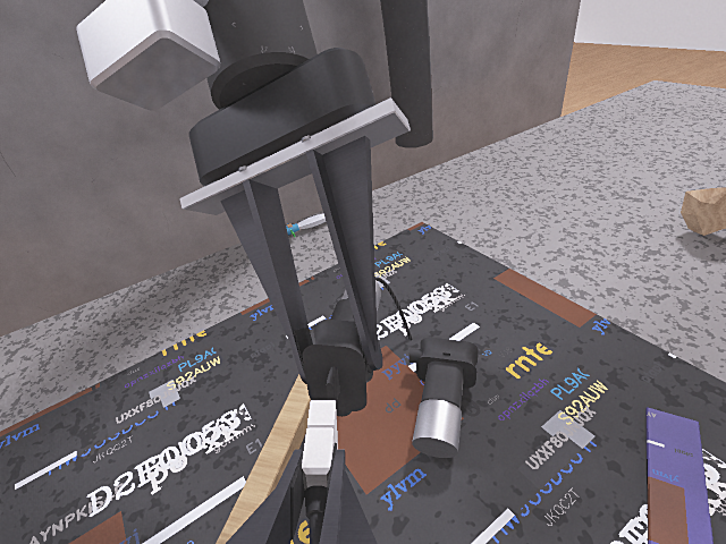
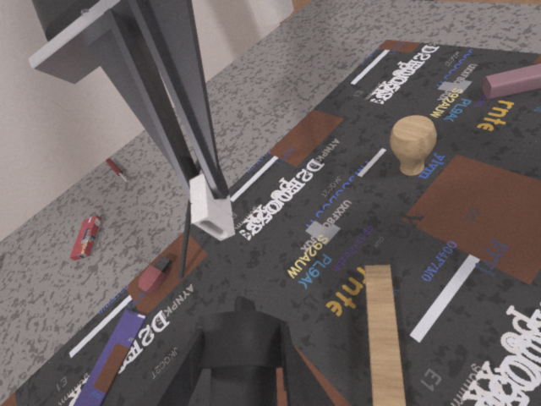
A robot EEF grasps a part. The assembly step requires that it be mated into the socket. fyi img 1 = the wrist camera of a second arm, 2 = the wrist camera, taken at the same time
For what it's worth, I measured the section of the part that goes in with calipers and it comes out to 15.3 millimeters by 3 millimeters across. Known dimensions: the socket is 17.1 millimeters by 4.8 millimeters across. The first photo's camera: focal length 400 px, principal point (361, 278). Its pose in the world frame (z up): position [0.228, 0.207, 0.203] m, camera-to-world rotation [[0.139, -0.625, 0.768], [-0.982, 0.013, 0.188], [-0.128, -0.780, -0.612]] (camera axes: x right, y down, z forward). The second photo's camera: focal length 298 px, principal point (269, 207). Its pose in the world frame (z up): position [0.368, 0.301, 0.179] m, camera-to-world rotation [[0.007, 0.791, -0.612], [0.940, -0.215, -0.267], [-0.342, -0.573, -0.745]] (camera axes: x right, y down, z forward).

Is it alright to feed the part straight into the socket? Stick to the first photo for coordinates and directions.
Not yet. Swing the part's tail end 10° to the left, pivoting on its tip. Turn it 3° anticlockwise, as seen from its tail end. Move the part 1.2 mm to the left and 17.6 mm nearer to the camera. Then push it straight in.

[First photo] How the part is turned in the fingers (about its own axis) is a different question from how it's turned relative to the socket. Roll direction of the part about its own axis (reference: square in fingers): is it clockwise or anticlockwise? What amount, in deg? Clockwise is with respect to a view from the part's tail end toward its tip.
23° anticlockwise

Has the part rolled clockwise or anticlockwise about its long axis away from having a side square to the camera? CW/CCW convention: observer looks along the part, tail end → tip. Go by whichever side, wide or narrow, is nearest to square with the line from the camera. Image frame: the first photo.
Clockwise
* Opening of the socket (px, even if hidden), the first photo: (324, 420)
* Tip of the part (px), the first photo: (330, 394)
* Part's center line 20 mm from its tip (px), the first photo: (341, 360)
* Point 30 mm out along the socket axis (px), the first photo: (330, 357)
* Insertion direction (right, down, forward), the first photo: [0.00, 0.53, -0.85]
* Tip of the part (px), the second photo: (245, 299)
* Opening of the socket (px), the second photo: (214, 229)
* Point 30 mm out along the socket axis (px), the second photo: (221, 298)
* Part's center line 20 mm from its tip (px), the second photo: (244, 352)
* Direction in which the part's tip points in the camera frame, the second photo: [-0.03, -0.87, 0.50]
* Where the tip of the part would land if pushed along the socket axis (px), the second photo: (237, 243)
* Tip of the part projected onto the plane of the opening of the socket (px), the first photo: (325, 453)
